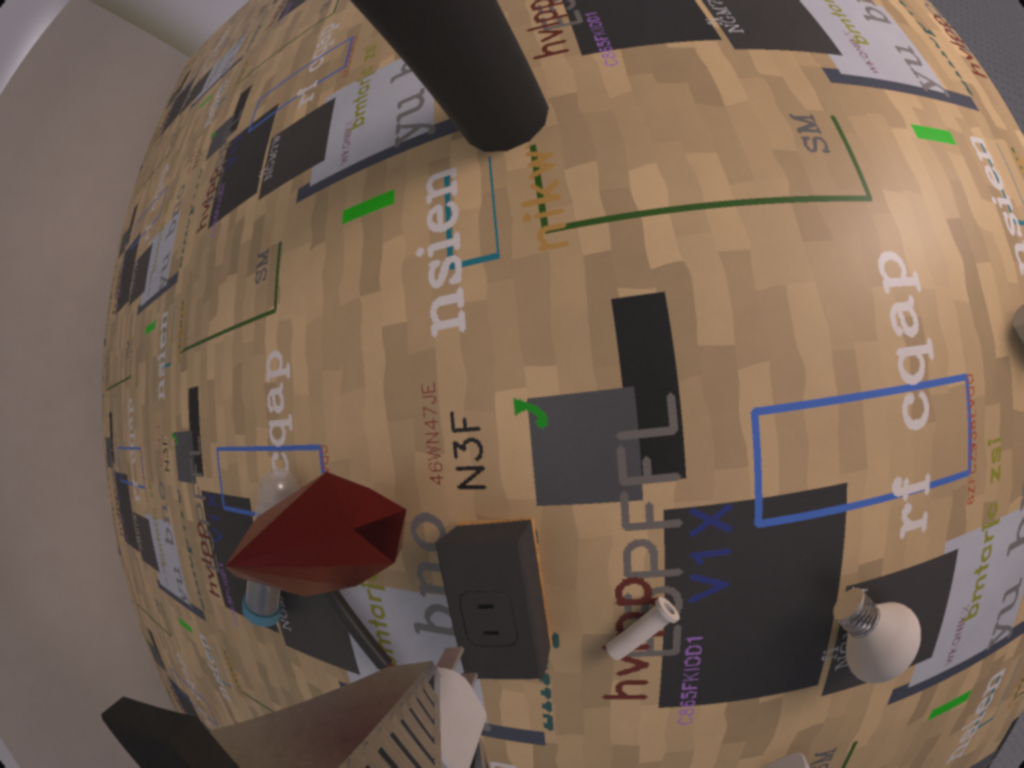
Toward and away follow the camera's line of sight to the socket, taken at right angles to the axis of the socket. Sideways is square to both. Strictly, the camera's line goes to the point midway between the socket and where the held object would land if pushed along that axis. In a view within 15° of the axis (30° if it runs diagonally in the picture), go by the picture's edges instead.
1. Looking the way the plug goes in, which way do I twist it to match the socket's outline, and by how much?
Clockwise, 9°
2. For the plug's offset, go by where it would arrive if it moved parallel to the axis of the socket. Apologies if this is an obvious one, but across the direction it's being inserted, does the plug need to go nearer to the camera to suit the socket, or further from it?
nearer
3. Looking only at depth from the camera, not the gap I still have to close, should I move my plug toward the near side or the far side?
Toward the near side.
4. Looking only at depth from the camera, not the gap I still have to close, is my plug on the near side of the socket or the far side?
It's on the far side.
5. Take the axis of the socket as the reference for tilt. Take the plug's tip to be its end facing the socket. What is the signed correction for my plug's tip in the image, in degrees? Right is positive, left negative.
4°
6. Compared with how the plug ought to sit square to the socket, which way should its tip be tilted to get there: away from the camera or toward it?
Away from the camera
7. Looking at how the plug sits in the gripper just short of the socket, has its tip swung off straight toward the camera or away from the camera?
Its tip has swung 6° toward the camera.
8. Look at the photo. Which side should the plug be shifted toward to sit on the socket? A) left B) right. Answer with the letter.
B
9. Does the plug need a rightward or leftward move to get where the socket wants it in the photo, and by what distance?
Rightward, 0.9 mm
